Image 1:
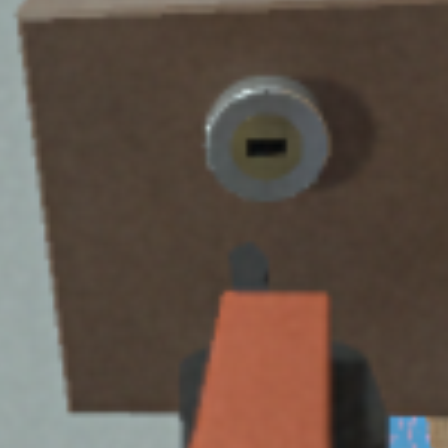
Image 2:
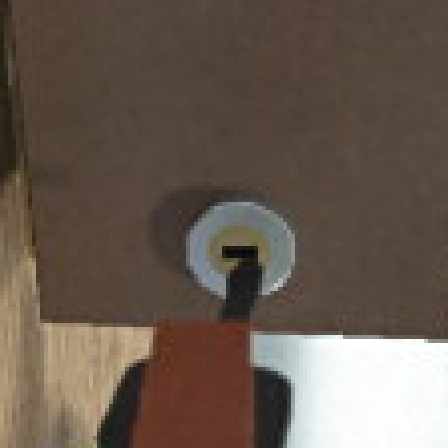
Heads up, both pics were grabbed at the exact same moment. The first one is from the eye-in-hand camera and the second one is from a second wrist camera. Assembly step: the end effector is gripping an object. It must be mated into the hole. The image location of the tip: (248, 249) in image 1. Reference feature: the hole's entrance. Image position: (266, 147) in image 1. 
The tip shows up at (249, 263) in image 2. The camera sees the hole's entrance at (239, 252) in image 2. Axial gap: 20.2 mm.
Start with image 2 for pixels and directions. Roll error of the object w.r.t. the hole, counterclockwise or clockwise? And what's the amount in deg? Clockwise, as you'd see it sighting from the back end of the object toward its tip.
Hard to tell from this view: somewhere between 15.0 deg clockwise and 16.0 deg counterclockwise. I'd look again from closer, or from another side.
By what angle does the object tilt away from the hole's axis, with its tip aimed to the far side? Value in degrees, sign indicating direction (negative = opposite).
-3.1
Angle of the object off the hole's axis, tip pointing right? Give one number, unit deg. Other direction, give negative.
5.8
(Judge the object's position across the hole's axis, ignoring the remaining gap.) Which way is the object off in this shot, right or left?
It's off to the right.
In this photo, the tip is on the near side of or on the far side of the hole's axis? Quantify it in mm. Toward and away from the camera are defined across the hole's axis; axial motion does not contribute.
9 mm to the near side
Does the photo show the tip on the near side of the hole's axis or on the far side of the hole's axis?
near side
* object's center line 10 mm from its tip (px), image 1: (253, 279)
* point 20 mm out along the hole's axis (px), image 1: (266, 199)
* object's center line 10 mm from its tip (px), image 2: (239, 293)
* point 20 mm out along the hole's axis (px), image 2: (231, 304)
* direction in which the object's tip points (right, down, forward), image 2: [0.31, -0.52, 0.80]
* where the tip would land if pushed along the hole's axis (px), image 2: (255, 212)
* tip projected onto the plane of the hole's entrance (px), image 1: (250, 193)
